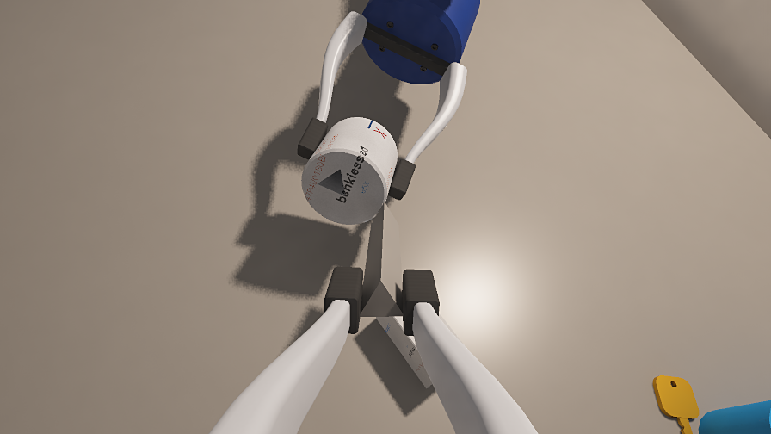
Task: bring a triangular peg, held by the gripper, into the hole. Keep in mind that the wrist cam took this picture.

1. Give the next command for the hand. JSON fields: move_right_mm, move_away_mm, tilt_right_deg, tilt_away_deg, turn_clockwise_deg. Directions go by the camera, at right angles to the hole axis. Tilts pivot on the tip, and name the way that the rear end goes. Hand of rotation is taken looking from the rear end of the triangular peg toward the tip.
{"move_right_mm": -32.5, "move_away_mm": -4.7, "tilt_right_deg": -2, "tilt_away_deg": 18, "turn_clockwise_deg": 25}
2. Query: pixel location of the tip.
(384, 217)
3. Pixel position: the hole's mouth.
(334, 183)
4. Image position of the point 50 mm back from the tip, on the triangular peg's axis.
(383, 252)
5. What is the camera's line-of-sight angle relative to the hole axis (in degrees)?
33°
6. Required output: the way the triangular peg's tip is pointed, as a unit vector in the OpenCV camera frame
[0.01, -0.31, 0.95]
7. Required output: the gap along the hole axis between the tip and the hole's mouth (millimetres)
6.1 mm
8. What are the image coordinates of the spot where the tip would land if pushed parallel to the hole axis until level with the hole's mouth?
(386, 210)
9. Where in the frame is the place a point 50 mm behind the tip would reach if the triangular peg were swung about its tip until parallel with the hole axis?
(368, 279)
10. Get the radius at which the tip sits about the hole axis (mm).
32.8 mm
